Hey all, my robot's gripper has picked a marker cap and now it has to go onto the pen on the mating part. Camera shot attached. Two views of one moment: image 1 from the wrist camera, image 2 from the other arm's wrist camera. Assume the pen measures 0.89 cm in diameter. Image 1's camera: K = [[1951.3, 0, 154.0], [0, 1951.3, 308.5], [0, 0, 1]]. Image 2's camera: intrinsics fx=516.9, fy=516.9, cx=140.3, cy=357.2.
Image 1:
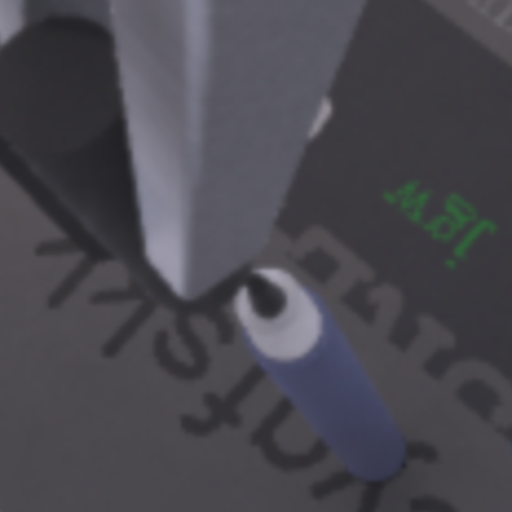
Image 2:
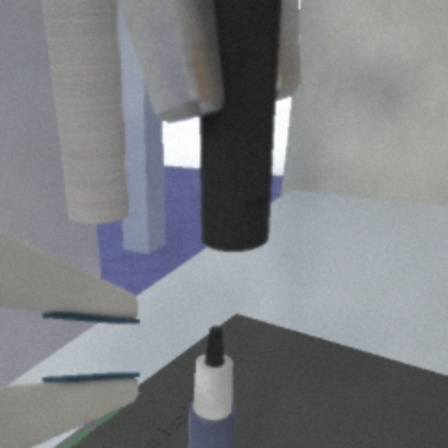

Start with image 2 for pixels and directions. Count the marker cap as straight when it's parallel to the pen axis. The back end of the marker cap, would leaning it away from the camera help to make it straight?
Yes
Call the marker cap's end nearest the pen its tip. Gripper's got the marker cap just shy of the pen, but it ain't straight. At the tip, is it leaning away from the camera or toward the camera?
Away
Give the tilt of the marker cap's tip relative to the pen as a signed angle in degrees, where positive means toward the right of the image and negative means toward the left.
+2.3°
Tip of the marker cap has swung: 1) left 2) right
2
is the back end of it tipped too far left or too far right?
left
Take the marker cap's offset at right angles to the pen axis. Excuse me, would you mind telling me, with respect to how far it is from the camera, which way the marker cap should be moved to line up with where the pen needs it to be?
Farther from the camera
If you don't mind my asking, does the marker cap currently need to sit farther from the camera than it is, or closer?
farther
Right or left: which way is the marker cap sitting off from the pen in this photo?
right
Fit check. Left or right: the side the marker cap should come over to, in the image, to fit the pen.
Left
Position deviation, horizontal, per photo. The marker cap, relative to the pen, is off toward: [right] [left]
Right
